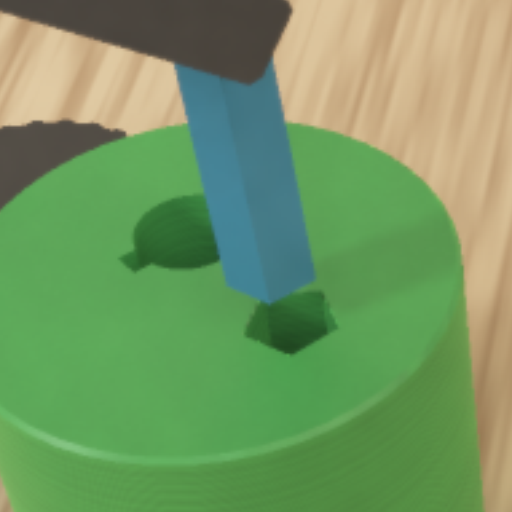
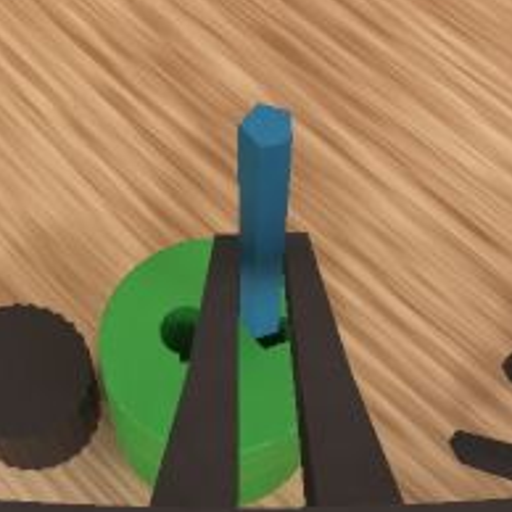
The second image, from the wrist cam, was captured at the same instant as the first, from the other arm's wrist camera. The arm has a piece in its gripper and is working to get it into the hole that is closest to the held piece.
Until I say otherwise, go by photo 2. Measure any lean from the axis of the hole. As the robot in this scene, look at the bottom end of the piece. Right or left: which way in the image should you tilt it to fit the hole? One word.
left
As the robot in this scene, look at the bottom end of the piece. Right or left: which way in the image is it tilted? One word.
right
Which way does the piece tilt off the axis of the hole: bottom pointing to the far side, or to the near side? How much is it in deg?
far side, 1 degree
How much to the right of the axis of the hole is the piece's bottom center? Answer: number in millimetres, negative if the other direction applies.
-2.2
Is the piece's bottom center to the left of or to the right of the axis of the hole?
left
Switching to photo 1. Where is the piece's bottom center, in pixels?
[272, 275]
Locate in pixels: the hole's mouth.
[291, 319]
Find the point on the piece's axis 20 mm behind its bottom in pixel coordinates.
[234, 100]
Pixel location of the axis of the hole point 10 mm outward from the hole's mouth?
[276, 240]
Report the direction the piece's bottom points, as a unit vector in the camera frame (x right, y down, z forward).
[0.05, 0.66, 0.75]
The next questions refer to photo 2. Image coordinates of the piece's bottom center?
[260, 320]
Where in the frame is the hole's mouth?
[269, 329]
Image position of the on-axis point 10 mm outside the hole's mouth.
[272, 309]
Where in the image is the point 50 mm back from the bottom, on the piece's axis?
[265, 195]
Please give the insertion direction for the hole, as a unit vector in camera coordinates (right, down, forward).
[-0.04, 0.63, 0.78]
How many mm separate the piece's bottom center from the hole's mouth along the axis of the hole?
4.2 mm
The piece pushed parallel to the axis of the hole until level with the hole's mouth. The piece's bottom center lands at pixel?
[259, 328]
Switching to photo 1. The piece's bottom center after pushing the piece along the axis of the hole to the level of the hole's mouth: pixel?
[278, 307]
